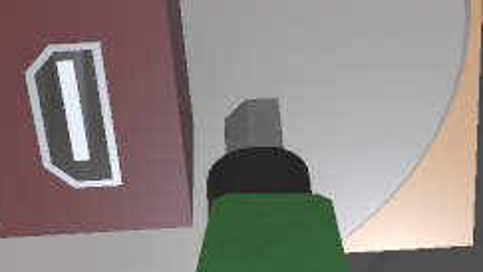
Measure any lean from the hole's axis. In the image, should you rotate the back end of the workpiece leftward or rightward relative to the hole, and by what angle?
Leftward, 2°
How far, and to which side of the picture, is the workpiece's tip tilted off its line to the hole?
2° to the left
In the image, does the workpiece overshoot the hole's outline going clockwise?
Yes.
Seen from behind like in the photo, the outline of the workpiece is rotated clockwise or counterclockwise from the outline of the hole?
clockwise
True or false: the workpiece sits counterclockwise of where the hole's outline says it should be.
False.
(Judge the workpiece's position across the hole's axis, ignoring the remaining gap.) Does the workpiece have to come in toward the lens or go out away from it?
in
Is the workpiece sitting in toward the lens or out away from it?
out
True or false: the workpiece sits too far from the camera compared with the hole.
True
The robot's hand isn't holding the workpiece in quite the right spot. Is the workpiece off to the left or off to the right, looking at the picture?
It's off to the right.
